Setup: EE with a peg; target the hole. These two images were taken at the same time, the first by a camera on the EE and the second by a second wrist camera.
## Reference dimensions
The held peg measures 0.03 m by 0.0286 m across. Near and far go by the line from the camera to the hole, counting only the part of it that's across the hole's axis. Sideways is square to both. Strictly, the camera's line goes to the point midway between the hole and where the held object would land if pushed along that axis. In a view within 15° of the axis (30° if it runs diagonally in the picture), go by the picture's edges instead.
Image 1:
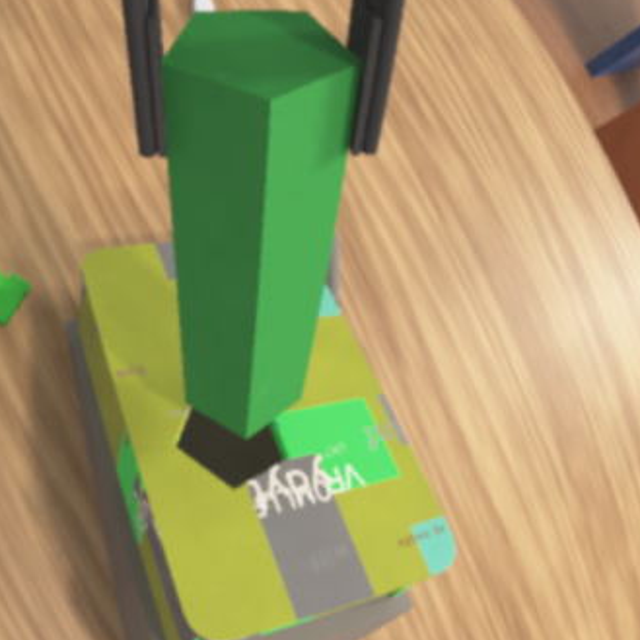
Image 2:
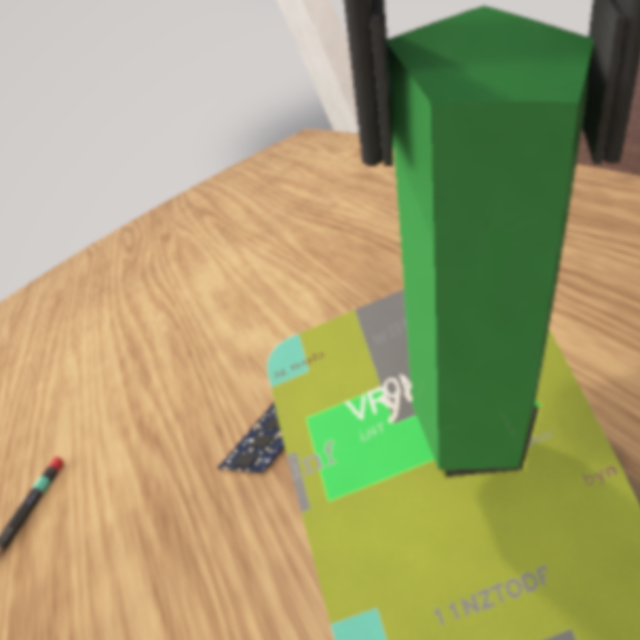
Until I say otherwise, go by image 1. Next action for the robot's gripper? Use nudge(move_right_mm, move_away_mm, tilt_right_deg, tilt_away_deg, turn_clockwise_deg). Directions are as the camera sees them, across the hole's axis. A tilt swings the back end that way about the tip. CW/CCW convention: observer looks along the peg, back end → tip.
nudge(2.7, -5.7, 10, 7, 2)
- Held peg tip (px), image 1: (242, 385)
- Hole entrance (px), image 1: (232, 434)
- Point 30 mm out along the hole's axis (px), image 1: (261, 369)
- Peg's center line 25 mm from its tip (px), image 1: (246, 326)
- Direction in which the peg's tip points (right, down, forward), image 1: [0.05, 0.52, 0.85]
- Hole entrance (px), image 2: (482, 425)
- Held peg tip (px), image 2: (475, 421)
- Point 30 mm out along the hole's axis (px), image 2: (460, 364)
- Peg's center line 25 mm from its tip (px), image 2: (479, 358)
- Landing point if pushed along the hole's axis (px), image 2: (485, 447)
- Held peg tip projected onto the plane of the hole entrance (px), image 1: (230, 414)
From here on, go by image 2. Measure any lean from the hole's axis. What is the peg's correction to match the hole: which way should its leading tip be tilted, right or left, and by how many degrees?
Right, 12 degrees
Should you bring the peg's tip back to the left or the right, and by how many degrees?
The right, 12°
